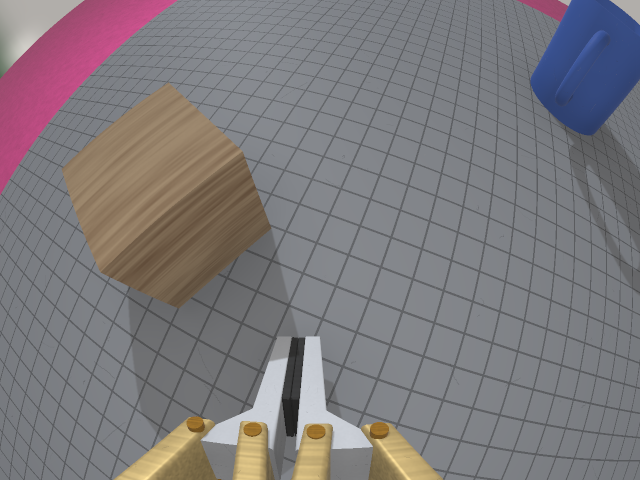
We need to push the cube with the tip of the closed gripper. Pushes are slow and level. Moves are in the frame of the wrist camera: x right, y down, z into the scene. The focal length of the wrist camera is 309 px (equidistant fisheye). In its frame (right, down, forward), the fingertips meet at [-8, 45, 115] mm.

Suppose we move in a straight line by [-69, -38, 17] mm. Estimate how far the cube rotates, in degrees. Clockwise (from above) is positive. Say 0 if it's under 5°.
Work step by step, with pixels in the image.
The push goes from [299, 356] to [156, 256].
In the image, it goes mostly left.
The center of mass is at [167, 199]. Projected to the push's height, it's at [187, 221].
The push's line passes below the center of mass.
Pushing left, below the center of mass, turns it clockwise.
Answer: 40
